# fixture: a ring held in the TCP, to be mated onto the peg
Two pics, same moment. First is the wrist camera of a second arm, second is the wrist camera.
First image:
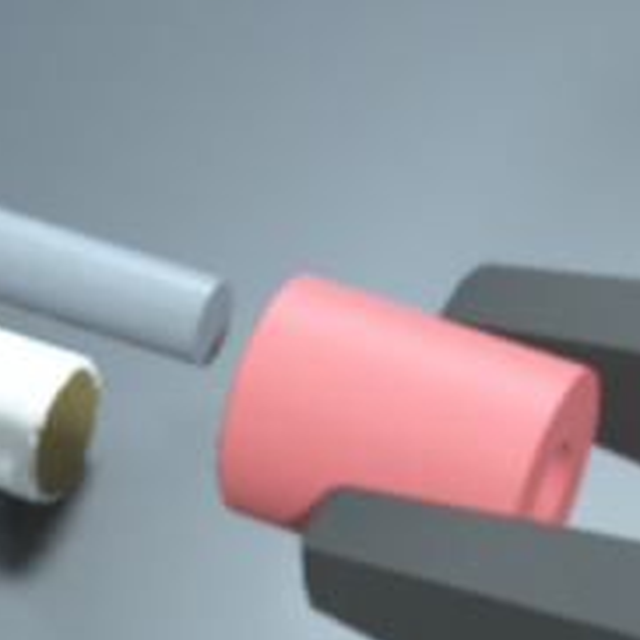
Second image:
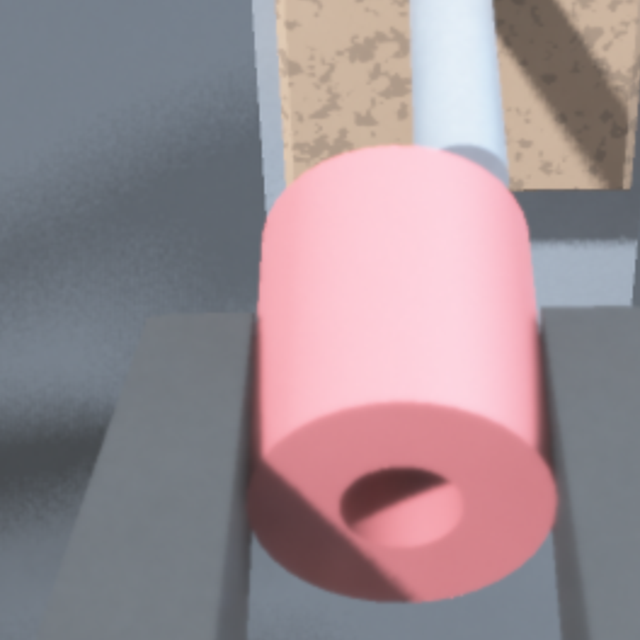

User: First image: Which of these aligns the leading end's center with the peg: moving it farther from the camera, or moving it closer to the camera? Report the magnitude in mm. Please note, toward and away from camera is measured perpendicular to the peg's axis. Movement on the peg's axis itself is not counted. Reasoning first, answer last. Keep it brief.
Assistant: The first image: leading end at [268, 393], peg at [213, 324]
The second image: leading end at [395, 245], peg at [462, 181]
Let g be the gap along the axis, d the offset away from the first image's camera, and s the offset downward in the first image
s ≈ 3.4 mm
In the first image it looks 5.0 mm out along the axis: 0.94 g + 0.35 d = 5.0
In the second image it looks -4.5 mm across the axis (right is positive): 0.63 d - 0.78 s = -4.5
Solving: g = 6.4 mm, d = -2.9 mm
Answer: Farther, 2.9 mm
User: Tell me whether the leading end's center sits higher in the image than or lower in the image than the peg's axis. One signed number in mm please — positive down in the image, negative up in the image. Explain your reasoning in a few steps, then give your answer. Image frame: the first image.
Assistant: Leading end at [268, 393], peg at [213, 324]
Gap along the axis ≈ 6.4 mm
Pushed straight on, it lands at [185, 366]
Its miss has a component of 48.7 px down in the image
Scale that way ≈ 14.4 px/mm
Offset = 48.7 / 14.4 = 3.4 mm
Answer: 3.4
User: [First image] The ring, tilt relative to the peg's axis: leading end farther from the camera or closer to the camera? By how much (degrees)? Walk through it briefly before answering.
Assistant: If it were straight, the ring would be seen about 71° from end-on
It's seen about 72° from end-on
Its tail end leans 72 - 71 = 1° farther from the camera, so its leading end points closer to the camera
Answer: Closer, 1°
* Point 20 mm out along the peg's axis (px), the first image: [472, 407]
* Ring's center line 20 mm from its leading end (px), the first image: [532, 484]
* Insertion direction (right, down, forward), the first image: [-0.91, -0.33, 0.24]
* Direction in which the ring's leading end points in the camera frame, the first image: [-0.91, -0.34, 0.21]
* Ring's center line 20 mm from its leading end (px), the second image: [400, 488]
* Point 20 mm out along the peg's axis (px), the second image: [475, 395]
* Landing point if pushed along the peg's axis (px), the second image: [394, 183]
